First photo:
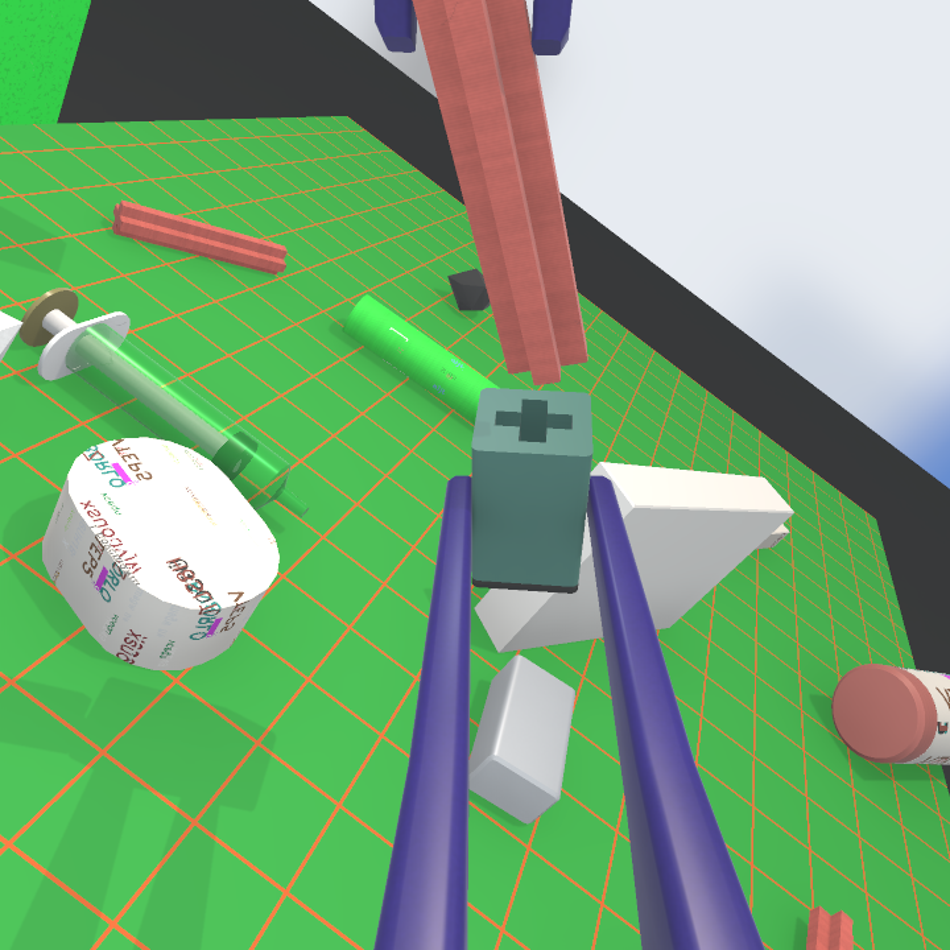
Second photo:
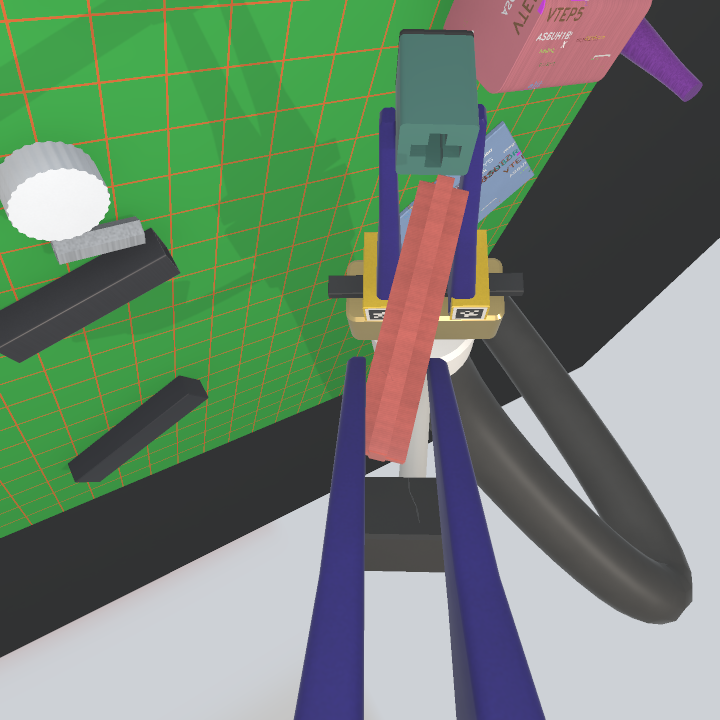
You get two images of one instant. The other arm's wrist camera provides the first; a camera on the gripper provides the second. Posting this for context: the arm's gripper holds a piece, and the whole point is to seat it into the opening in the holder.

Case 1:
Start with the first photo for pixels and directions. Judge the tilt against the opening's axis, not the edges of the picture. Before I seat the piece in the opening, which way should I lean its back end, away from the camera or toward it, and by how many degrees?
Away from the camera, by 5 degrees.
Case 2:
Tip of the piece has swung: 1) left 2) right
2
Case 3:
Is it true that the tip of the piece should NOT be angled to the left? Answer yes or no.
no
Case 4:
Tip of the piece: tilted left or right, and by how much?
Right by 13°
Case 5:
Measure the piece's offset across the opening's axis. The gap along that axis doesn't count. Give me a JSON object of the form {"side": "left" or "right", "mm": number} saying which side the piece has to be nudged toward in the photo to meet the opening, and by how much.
{"side": "left", "mm": 2}
